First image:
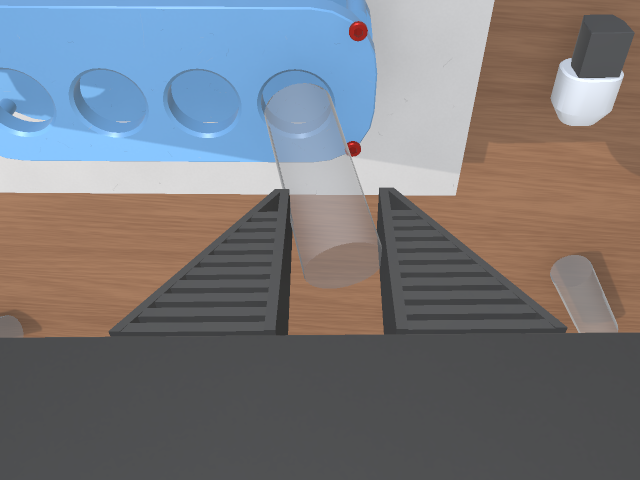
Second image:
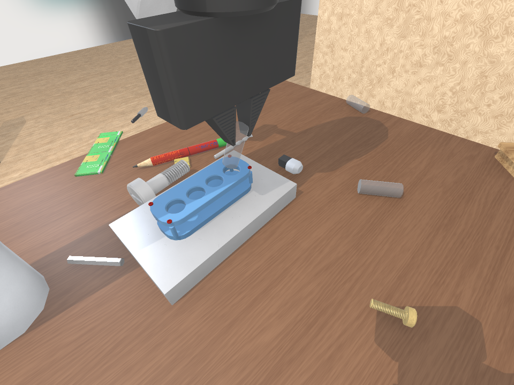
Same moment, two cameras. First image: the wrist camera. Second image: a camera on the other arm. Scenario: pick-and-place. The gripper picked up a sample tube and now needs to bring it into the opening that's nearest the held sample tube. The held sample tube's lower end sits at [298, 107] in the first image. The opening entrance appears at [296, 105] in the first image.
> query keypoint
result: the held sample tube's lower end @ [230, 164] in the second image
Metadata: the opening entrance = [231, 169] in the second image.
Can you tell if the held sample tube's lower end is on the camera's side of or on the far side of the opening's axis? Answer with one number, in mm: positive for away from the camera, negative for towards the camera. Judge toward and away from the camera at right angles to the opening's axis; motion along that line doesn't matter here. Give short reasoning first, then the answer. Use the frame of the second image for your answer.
The second image: tip at [230, 164], opening at [231, 169]
The first image: tip at [298, 107], opening at [296, 105]
Let g be the gap along the axis, d the offset away from the second image's camera, and s the offset to the right in the second image
s ≈ -1.1 mm
In the second image it looks 6.5 mm out along the axis: 0.79 g + 0.62 d = 6.5
In the first image it looks 0.6 mm out along the axis: 0.5 g - 0.73 d + 0.46 s = 0.6
Solving: g = 6.1 mm, d = 2.7 mm
Answer: +2.7
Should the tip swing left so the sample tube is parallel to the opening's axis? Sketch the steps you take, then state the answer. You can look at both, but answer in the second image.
Tip at [230, 164]
30 mm back along its center line: [236, 142]
If it were straight, that would be at [226, 141]
The difference has a component of 9.1 px right
At about 0.95 px/mm, that's 9.1 / 0.95 = 9.6 mm
Its rear end leans asin(9.6 / 30) = 19° that way, so its tip points left
Answer: no
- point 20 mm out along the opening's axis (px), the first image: [293, 147]
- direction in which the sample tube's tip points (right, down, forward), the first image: [-0.22, -0.81, 0.54]
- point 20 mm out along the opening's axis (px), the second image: [229, 155]
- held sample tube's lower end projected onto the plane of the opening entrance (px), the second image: [230, 168]
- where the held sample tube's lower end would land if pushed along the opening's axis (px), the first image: [298, 96]
